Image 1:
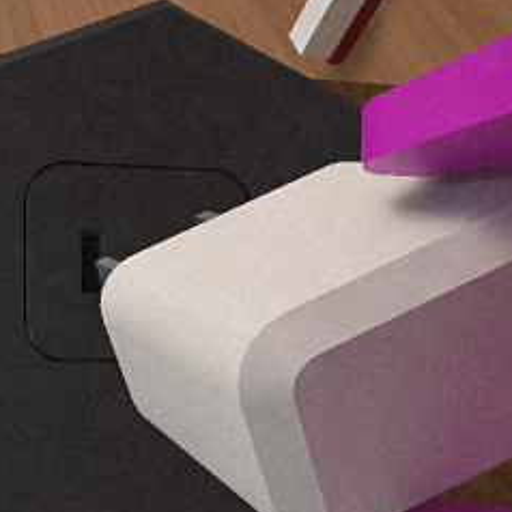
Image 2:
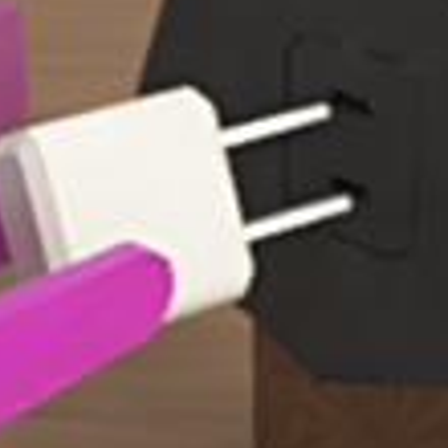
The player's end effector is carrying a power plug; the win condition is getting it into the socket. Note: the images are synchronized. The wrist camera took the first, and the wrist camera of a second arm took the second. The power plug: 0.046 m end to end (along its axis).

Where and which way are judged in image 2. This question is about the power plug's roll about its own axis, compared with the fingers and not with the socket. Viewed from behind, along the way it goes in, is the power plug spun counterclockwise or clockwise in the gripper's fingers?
counterclockwise

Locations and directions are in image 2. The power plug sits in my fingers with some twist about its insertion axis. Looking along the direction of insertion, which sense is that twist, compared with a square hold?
Counterclockwise

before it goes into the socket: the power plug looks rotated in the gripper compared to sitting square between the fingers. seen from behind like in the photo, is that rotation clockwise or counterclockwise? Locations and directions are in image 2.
counterclockwise

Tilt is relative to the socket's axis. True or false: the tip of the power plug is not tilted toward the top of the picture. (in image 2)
True

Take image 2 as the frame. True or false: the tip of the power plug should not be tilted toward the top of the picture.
False

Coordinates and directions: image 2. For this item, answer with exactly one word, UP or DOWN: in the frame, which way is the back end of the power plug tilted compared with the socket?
UP

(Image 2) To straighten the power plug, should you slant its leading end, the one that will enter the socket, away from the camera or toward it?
away

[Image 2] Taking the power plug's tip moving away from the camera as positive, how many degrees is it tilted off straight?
-11°

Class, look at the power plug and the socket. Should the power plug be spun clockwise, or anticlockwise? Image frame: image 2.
clockwise

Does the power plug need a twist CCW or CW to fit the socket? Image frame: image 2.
It needs a 25° twist CW.

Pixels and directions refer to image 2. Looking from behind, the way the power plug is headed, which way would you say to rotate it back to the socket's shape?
Clockwise.
